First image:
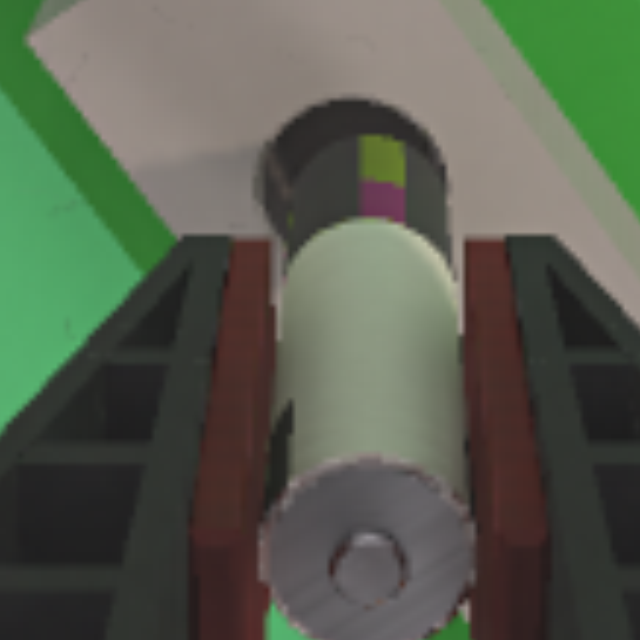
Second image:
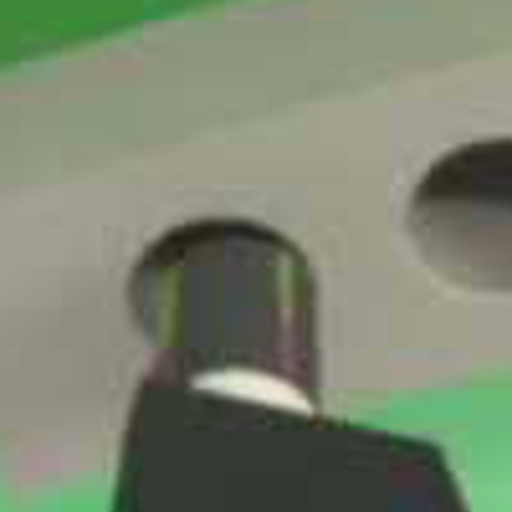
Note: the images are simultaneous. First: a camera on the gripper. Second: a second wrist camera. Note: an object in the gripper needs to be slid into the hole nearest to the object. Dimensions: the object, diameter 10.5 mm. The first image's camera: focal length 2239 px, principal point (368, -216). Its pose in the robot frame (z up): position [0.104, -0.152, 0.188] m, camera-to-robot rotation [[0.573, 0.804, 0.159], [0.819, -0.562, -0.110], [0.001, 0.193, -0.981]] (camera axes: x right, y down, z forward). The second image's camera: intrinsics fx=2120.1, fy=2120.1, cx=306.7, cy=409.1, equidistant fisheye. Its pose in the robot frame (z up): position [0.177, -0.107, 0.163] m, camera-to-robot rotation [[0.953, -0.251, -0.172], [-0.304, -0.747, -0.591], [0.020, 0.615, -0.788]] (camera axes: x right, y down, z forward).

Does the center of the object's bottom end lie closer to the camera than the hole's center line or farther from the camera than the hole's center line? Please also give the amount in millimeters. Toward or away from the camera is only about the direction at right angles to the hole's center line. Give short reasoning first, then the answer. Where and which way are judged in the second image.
The second image: tip at (237, 300), hole at (221, 298)
The first image: tip at (368, 208), hole at (350, 188)
Let g be the gap along the axis, d the offset away from the second image's camera, and s the offset to the right in the second image
s ≈ 1.1 mm
In the second image it looks 0.1 mm out along the axis: 0.57 g + 0.82 d - 0.01 s = 0.1
In the first image it looks 1.2 mm across the axis (right is positive): -0.96 d + 0.28 s = 1.2
Solving: g = 1.5 mm, d = -0.9 mm
So: 0.9 mm closer
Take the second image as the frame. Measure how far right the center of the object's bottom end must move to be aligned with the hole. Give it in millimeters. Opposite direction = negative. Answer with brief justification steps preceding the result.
Tip at (237, 300), hole at (221, 298)
Gap along the axis ≈ 1.6 mm
Pushed straight in, it lands at (238, 286)
Its miss has a component of 16.4 px right
Scale that way ≈ 14.89 px/mm
Offset = 16.4 / 14.89 = 1.1 mm
So: -1.1
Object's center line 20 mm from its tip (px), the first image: (368, 338)
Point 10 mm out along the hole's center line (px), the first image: (349, 246)
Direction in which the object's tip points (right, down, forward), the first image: [0.00, -0.19, 0.98]
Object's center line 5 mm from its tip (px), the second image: (237, 344)
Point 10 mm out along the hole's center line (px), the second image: (219, 388)
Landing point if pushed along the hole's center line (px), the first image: (368, 199)
